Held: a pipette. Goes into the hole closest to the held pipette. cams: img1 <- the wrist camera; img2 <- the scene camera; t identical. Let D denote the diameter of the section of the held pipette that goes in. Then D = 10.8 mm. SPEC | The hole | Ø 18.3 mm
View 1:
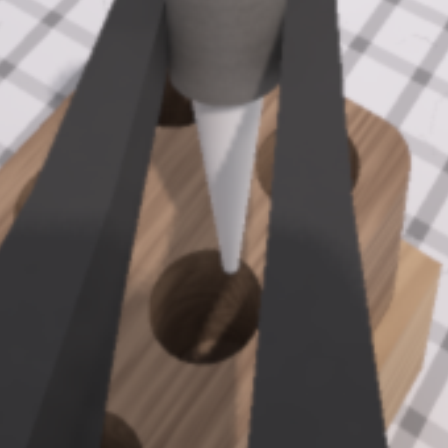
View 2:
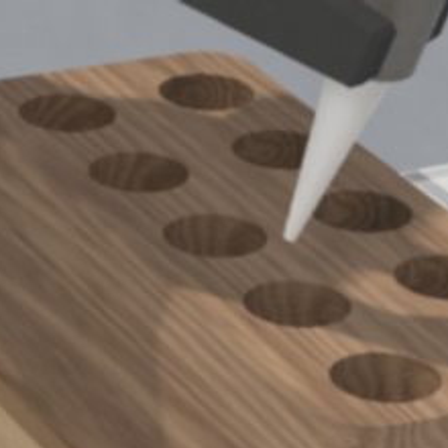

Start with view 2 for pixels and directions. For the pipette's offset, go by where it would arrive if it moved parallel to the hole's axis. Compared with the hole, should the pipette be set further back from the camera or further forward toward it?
Further back
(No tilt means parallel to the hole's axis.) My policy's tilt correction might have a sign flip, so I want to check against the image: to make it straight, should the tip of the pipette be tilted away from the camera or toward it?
The tip should be tilted toward the camera.
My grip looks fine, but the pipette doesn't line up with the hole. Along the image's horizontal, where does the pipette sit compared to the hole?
To the left of it.
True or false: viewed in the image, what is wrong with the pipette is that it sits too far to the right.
False
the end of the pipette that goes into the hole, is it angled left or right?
left
